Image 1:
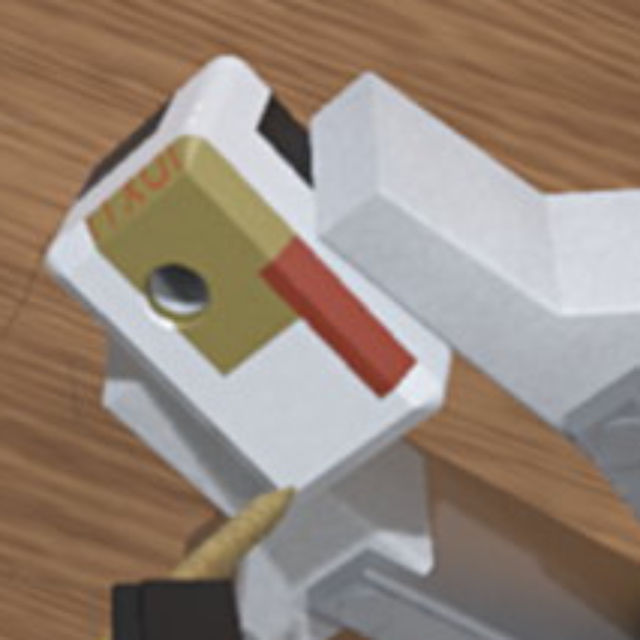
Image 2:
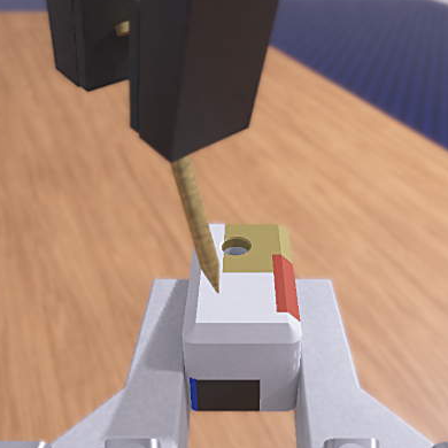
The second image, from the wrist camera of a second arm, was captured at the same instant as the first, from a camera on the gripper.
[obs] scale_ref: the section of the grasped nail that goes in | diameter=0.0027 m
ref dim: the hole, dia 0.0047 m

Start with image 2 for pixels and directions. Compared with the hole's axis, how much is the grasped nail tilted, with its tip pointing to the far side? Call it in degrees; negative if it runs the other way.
-16
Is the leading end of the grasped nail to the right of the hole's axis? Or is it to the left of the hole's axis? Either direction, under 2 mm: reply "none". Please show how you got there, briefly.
Tip at (218, 292), hole at (235, 245)
Gap along the axis ≈ 3.8 mm
Pushed straight in, it lands at (218, 313)
Its miss has a component of 17.8 px left
Scale that way ≈ 6.58 px/mm
Offset = 17.8 / 6.58 = 2.7 mm
Final answer: Left
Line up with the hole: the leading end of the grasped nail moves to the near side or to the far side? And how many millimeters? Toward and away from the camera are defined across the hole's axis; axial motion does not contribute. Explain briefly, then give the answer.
Image 2: tip at (218, 292), hole at (235, 245)
Image 1: tip at (294, 487), hole at (175, 296)
Let g be the gap along the axis, d the offset away from image 2's camera, and s the offset to the right in image 2
s ≈ -2.7 mm
In image 2 it looks -6.3 mm out along the axis: 0.81 g + 0.59 d + 0.01 s = -6.3
In image 1 it looks 13.6 mm across the axis (right is positive): -0.92 d + 0.39 s = 13.6
Solving: g = 3.9 mm, d = -15.9 mm
Final answer: 15.9 mm to the far side
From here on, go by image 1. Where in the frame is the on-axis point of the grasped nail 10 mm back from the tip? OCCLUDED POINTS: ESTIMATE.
(223, 550)
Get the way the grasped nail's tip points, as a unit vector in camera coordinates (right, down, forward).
[0.55, -0.53, 0.65]
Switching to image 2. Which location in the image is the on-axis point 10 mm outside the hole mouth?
(235, 193)
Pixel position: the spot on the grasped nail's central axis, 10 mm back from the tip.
(198, 224)
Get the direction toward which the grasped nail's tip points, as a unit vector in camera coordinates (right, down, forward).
[0.25, 0.94, 0.24]
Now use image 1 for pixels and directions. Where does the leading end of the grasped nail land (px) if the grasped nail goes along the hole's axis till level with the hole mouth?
(301, 460)
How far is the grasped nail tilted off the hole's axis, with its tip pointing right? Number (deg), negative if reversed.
21
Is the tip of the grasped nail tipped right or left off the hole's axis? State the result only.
Right
